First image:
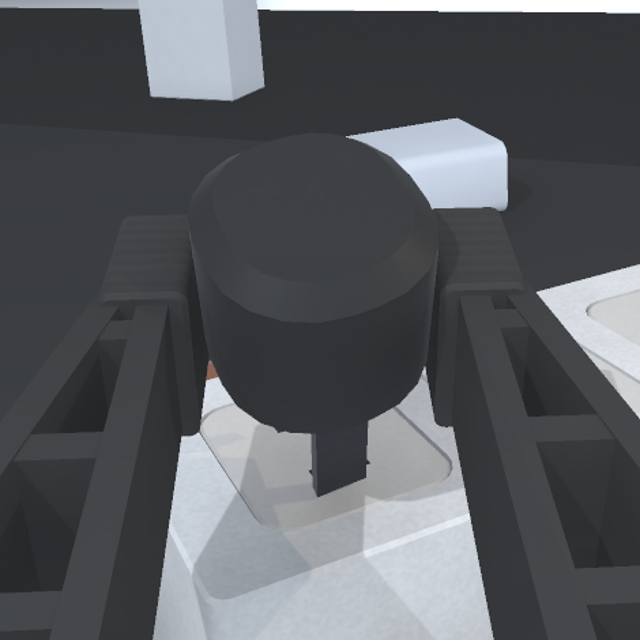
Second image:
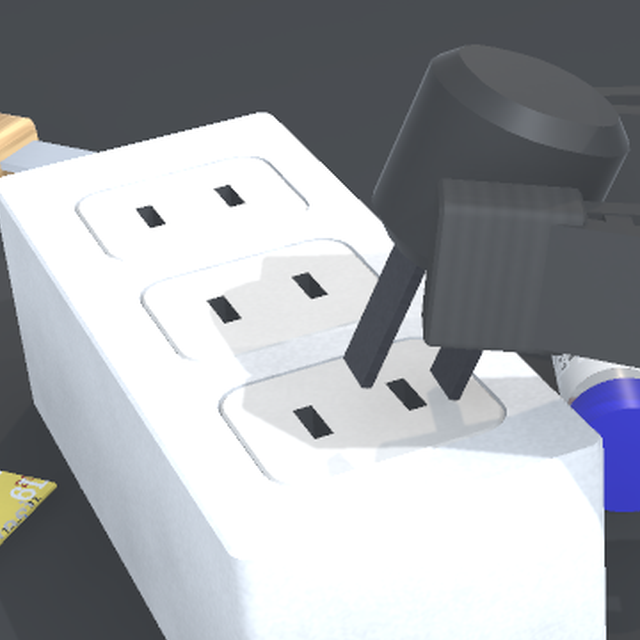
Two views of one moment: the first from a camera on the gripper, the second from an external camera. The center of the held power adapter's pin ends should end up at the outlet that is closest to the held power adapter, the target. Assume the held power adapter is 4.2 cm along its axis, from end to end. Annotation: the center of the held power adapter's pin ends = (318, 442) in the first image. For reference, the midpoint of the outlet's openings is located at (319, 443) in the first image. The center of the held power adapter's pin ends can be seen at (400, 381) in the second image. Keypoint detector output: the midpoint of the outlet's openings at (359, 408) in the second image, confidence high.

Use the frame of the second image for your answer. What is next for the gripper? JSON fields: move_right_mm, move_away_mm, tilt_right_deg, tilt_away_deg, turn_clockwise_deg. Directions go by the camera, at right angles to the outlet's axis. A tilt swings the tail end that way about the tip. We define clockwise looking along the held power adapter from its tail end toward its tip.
{"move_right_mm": -5.2, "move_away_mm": 0.0, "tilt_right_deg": -26, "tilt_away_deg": -2, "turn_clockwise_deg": -1}
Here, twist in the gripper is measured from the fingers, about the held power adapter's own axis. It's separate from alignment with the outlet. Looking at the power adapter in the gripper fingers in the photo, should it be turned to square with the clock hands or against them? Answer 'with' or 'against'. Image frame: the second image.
with
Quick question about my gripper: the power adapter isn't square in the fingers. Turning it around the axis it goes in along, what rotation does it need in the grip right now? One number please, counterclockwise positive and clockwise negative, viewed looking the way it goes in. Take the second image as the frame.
-22.0°
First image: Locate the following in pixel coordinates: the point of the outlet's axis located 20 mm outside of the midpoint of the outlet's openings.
(307, 302)
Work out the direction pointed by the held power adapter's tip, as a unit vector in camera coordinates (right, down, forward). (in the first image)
[-0.02, 0.69, 0.72]
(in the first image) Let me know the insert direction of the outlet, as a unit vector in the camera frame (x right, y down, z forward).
[0.06, 0.94, 0.35]
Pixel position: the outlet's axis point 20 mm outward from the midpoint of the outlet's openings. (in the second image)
(347, 267)
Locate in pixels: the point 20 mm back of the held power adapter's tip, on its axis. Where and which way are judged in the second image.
(464, 245)
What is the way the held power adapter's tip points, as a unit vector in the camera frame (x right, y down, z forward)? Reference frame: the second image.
[-0.36, 0.82, 0.46]
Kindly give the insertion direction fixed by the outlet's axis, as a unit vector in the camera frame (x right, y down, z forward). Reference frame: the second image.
[0.09, 0.85, 0.52]
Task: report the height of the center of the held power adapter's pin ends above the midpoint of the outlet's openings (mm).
3.4
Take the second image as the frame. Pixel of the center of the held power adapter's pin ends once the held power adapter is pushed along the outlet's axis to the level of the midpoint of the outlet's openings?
(401, 404)
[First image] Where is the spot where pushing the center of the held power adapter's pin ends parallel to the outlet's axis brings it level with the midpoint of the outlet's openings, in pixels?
(320, 465)
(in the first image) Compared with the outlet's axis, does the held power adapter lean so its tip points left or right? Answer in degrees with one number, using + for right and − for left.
-1.8
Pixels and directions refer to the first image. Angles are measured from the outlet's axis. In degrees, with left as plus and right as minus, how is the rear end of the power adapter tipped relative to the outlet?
-1.8°
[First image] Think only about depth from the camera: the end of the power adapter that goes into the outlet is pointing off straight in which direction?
Away from the camera
